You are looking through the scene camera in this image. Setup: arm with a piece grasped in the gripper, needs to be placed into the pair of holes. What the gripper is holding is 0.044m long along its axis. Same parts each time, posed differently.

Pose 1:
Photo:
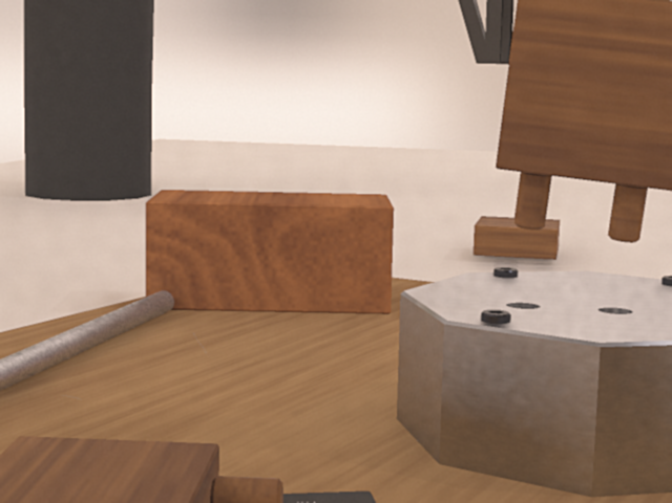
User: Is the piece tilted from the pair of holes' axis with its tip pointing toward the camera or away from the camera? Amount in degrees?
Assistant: away, 2 degrees
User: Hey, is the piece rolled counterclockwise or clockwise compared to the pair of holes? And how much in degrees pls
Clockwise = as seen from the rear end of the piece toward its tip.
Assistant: clockwise, 1 degree
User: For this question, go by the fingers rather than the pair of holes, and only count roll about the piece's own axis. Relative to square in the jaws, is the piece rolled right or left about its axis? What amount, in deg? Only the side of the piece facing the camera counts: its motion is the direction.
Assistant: 0 degrees
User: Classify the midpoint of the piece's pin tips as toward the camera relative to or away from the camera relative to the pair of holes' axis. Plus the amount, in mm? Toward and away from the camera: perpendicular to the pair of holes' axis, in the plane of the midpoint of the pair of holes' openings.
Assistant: toward, 5.4 mm
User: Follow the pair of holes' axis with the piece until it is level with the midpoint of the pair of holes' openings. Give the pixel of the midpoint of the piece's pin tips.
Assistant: (571, 313)

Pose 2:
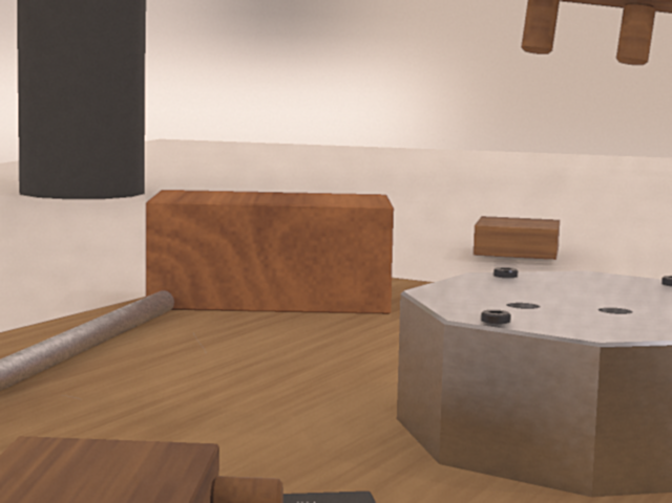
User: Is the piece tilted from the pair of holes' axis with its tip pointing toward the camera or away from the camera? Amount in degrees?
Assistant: toward, 7 degrees
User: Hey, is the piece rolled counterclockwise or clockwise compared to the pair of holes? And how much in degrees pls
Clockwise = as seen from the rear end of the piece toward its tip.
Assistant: 0 degrees
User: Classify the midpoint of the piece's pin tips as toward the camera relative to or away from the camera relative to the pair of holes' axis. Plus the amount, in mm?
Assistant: toward, 2.4 mm
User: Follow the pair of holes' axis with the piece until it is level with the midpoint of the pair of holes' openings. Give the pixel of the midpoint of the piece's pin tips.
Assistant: (570, 310)

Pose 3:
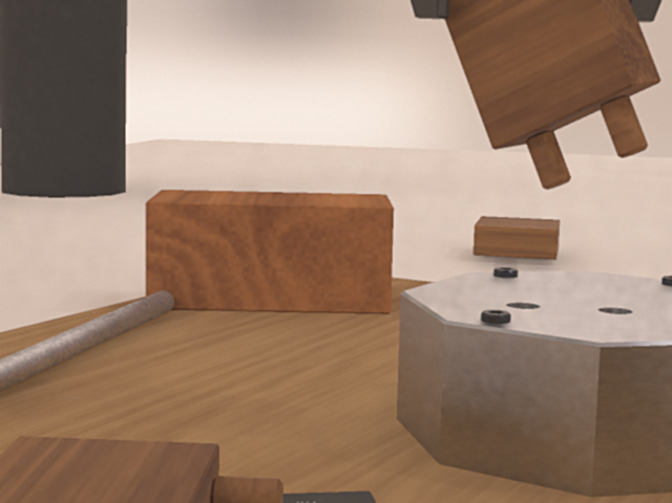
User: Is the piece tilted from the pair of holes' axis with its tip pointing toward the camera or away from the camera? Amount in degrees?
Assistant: toward, 9 degrees
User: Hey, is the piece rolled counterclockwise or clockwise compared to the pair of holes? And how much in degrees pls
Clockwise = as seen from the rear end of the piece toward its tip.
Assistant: clockwise, 31 degrees
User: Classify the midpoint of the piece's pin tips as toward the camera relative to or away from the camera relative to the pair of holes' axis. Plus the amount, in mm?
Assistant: away, 1.8 mm
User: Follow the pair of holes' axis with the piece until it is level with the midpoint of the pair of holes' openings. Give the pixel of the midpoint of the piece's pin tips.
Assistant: (587, 307)

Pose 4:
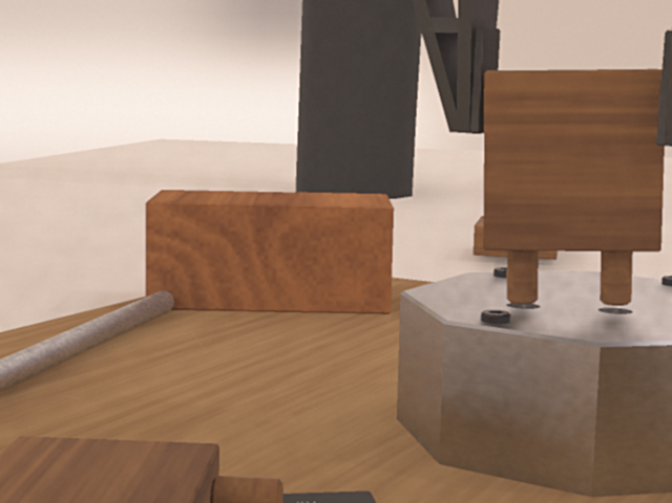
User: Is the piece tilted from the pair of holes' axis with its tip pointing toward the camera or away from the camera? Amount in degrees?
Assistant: away, 1 degree
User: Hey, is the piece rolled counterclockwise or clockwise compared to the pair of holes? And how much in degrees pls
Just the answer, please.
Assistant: counterclockwise, 2 degrees
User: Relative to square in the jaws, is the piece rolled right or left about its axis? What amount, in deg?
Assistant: right, 22 degrees
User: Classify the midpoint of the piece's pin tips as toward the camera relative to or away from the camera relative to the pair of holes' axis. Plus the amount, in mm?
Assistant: toward, 3.2 mm
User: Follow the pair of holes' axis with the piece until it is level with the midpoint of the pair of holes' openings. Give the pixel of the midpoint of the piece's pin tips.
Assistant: (568, 311)

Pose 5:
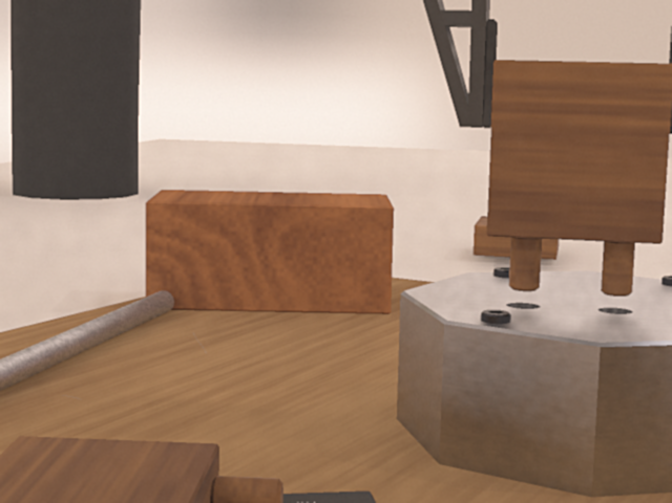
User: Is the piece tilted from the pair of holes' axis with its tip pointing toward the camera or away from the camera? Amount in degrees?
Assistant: 0 degrees
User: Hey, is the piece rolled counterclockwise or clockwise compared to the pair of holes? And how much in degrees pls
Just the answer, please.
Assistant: 0 degrees
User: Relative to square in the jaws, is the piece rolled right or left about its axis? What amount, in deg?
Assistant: 0 degrees
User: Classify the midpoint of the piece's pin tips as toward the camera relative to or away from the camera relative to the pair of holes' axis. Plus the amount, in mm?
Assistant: 0.0 mm
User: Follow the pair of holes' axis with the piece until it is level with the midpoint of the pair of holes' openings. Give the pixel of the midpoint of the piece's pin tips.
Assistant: (569, 308)
